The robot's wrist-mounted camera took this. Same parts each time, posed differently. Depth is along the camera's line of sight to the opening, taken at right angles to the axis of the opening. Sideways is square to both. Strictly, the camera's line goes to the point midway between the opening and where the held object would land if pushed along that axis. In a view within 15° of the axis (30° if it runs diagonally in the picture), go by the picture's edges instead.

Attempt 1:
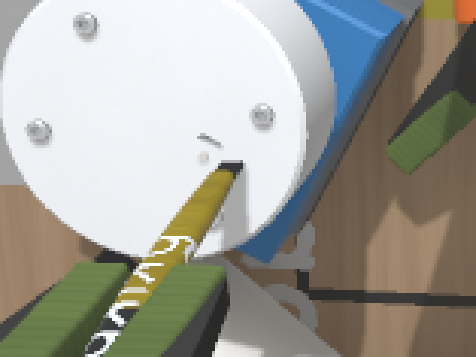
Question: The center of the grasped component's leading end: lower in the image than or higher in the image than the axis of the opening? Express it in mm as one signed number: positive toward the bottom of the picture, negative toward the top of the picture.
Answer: 4

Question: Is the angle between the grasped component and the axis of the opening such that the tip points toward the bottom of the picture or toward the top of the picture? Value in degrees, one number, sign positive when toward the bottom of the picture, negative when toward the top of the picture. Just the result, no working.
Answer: -7
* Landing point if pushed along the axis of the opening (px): (234,160)
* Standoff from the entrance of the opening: 1 mm

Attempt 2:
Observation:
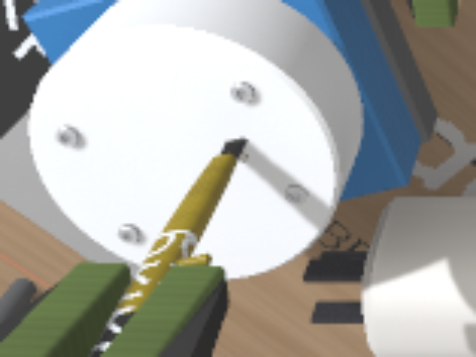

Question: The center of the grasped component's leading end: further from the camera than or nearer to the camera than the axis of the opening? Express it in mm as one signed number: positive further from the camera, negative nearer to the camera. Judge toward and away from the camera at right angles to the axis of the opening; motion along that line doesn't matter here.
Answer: 0

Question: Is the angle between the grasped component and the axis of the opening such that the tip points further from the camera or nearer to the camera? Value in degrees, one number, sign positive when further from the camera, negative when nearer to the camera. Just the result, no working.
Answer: 0
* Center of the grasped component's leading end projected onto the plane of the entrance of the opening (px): (235,142)
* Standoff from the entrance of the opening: 0 mm

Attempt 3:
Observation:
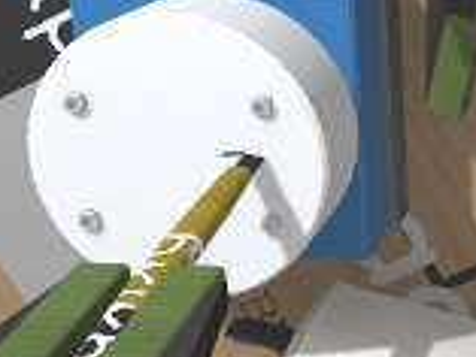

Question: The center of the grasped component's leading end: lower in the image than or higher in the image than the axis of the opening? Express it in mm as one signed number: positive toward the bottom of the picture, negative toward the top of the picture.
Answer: 0

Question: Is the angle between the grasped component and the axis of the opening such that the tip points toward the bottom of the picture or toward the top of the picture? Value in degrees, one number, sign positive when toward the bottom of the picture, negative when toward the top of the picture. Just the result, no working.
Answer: -10
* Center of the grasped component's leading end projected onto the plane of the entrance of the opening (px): (254,155)
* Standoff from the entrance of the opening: 1 mm

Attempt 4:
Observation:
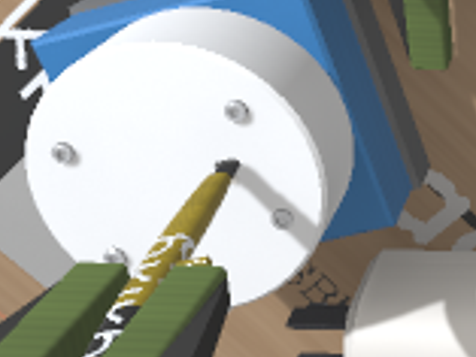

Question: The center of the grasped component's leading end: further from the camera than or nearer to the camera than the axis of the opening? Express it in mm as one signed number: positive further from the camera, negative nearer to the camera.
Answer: -1
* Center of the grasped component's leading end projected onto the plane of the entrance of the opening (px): (231,161)
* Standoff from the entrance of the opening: 1 mm

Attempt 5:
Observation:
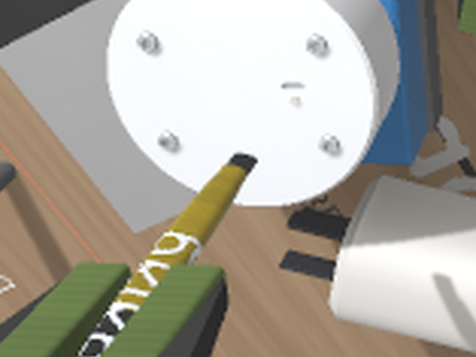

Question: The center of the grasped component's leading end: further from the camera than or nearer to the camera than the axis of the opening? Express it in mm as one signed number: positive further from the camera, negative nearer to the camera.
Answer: 1

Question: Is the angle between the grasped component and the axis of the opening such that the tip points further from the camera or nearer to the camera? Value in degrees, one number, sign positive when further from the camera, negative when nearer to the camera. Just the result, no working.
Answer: 0
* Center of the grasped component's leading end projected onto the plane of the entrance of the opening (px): (293,91)
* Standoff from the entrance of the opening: 27 mm

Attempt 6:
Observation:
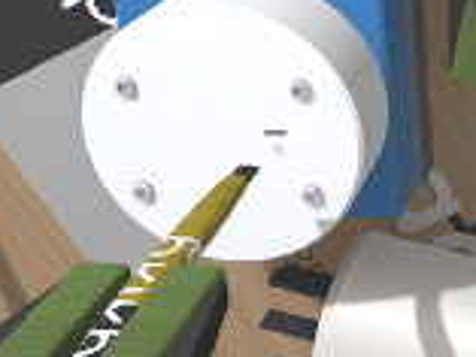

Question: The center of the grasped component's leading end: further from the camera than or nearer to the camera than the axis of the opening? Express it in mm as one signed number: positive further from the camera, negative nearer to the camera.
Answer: 0

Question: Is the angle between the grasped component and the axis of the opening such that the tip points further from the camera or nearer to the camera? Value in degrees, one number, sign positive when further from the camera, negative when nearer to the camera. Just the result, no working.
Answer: 0
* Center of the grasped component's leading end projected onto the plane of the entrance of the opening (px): (275,133)
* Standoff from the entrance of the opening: 15 mm

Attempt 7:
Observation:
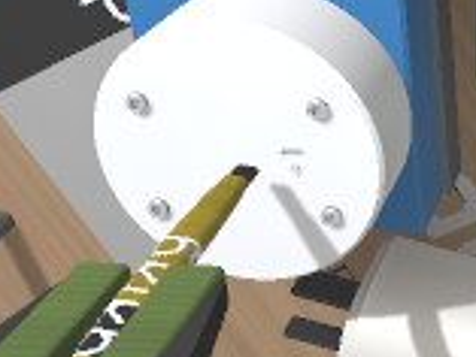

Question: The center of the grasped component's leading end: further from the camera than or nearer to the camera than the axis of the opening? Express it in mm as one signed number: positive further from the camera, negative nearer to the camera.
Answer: 4

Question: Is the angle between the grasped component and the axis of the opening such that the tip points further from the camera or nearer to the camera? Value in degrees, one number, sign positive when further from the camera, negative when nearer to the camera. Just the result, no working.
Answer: 4
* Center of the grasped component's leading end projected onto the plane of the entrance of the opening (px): (260,152)
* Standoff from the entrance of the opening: 6 mm
